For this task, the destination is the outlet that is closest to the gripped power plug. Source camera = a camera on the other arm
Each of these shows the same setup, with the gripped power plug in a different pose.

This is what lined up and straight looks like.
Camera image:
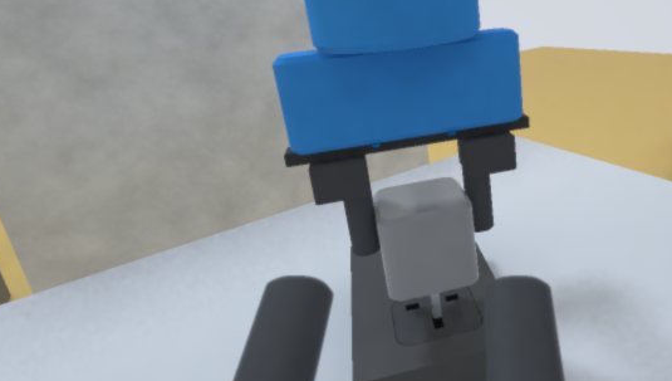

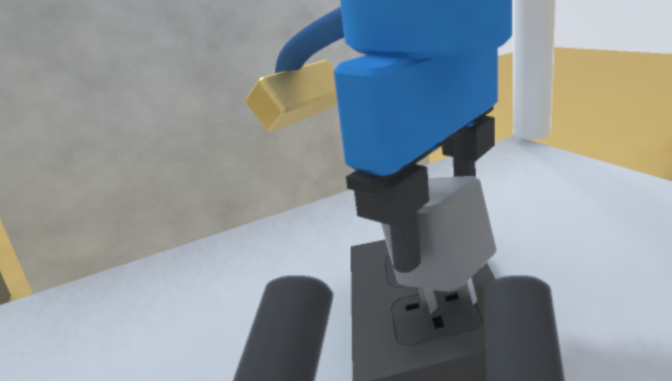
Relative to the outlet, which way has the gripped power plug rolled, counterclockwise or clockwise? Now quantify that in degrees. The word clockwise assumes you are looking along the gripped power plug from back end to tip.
44° counterclockwise
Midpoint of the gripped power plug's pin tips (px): [457, 301]
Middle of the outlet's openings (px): [435, 313]
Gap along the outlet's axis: 4.6 mm

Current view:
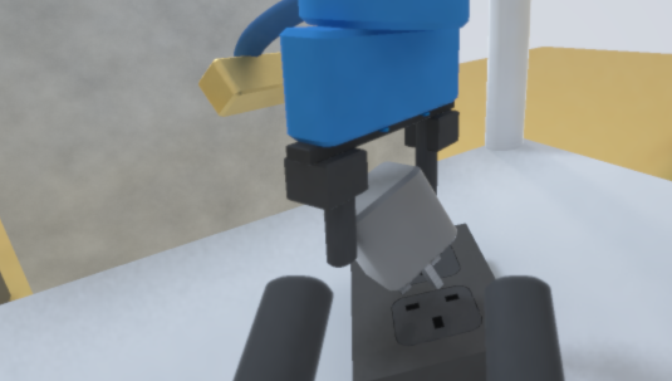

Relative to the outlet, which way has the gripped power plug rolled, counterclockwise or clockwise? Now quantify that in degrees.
24° counterclockwise
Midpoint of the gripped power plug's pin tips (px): [429, 280]
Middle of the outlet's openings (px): [435, 313]
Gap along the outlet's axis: 16.4 mm
